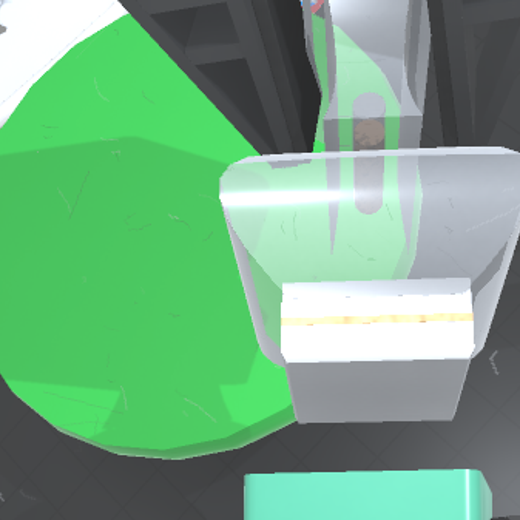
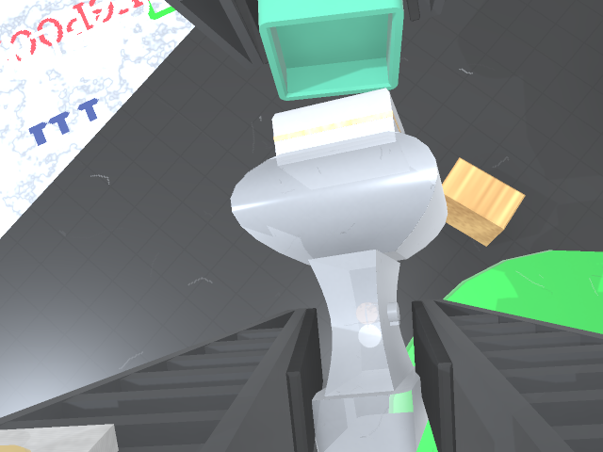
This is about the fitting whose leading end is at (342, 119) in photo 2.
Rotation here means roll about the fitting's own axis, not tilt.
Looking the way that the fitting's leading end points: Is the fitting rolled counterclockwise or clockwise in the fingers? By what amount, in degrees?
11° counterclockwise

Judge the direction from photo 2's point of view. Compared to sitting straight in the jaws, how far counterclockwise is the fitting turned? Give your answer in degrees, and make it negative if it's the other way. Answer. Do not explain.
11

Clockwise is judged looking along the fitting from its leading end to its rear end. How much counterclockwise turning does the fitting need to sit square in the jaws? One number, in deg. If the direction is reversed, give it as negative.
11

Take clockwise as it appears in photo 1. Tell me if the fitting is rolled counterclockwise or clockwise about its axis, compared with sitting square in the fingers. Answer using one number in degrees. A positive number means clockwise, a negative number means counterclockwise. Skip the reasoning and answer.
11
